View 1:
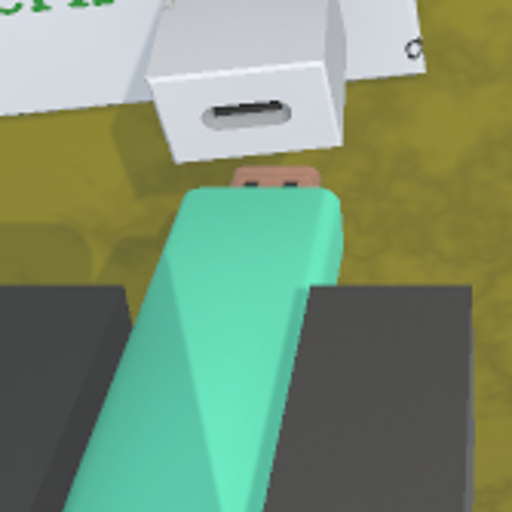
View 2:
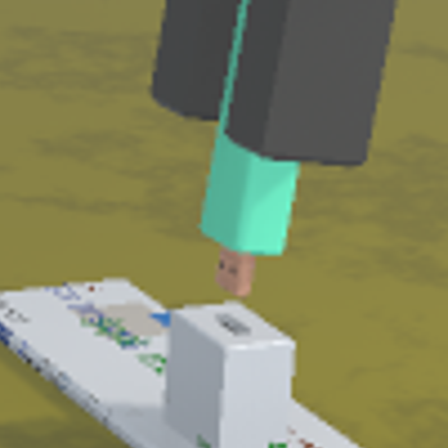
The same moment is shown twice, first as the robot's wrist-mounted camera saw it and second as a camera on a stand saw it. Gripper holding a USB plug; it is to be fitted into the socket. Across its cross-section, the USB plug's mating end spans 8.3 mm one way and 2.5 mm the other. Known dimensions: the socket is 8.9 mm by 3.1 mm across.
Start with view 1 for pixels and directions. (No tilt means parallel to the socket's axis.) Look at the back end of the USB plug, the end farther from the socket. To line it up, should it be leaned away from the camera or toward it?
Away
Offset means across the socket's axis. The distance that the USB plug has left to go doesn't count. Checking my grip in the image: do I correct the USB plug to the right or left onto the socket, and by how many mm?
Left, 3.6 mm
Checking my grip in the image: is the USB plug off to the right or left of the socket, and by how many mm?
Right, 3.6 mm
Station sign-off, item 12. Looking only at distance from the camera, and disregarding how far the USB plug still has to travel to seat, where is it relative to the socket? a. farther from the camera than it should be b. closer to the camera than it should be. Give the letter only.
a
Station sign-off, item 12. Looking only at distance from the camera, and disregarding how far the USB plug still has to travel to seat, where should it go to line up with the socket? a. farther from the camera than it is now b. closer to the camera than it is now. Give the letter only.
b
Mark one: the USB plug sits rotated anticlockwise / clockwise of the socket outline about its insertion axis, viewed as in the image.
clockwise
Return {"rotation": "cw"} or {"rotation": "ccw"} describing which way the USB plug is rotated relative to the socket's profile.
{"rotation": "cw"}
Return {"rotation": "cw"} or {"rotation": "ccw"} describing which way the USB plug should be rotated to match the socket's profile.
{"rotation": "ccw"}
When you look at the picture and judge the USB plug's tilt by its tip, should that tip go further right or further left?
The tip should go further left.
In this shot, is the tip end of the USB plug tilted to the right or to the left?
It's tilted to the right.
